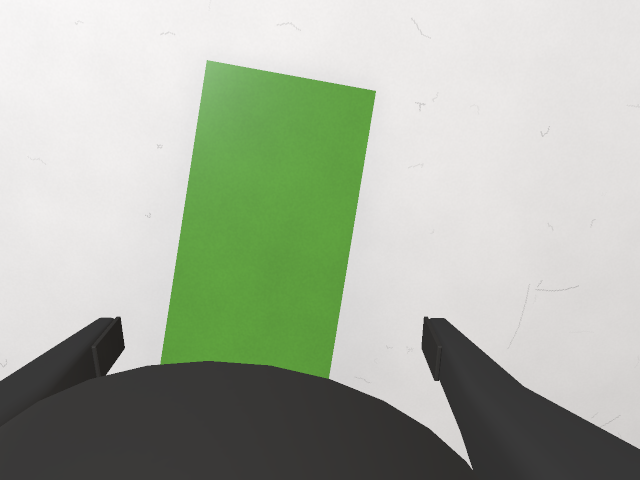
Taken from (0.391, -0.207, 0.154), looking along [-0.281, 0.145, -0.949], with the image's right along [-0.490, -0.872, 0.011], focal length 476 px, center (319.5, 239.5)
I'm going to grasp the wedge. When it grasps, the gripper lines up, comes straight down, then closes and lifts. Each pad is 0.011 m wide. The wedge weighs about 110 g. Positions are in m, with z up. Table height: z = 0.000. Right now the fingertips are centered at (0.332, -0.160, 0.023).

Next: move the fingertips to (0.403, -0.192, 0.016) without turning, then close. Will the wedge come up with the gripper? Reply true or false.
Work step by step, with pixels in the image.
Open fingertips: (71, 68) and (411, 70)
Their height above the table: 0.016 m
Way in: clear.
Between the pads: nothing. They close 0.010 m short of it.
Answer: false
